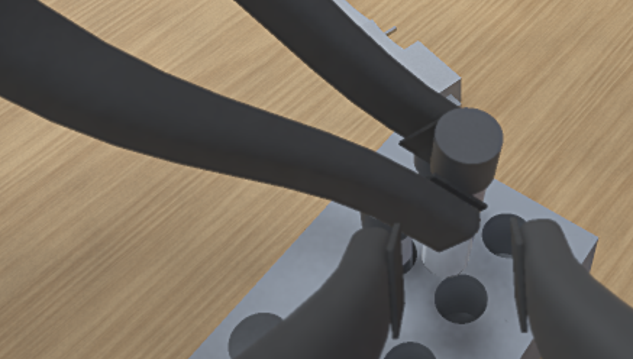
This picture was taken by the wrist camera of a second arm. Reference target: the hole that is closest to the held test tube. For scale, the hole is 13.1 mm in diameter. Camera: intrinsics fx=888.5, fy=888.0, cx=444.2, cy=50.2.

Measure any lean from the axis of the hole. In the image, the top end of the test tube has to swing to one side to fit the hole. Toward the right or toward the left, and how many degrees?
Toward the left, 5.5°
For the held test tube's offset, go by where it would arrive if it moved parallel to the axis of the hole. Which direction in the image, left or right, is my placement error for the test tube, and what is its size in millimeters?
Left, 4 mm
